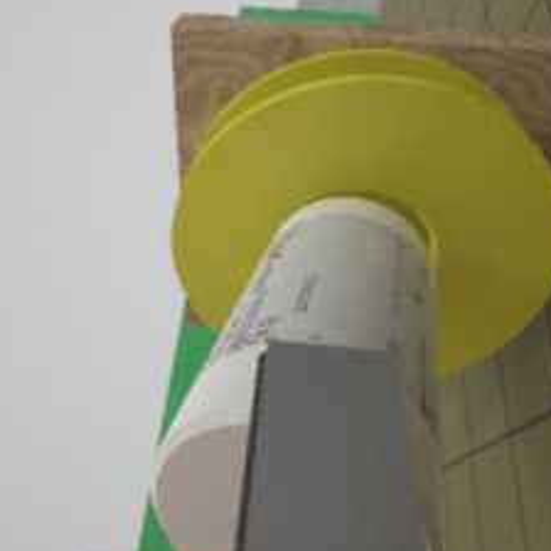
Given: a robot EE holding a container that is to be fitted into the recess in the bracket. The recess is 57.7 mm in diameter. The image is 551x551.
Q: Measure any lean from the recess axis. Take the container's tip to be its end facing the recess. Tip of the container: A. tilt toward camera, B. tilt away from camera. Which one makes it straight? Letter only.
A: A
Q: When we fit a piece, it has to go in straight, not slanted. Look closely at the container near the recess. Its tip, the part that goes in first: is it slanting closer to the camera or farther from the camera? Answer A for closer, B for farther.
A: B
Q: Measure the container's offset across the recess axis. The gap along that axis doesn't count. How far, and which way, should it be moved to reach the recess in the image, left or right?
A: 1.9 mm right
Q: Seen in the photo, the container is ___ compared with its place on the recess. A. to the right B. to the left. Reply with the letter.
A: B
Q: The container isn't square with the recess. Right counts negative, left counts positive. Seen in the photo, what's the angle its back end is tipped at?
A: 8°
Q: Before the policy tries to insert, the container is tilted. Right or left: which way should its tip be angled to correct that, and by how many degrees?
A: Left, 8 degrees
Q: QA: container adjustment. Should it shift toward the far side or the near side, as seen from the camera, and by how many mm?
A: Far side, 7.0 mm
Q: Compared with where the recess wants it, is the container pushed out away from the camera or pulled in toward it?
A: Pulled in
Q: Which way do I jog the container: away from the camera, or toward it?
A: away
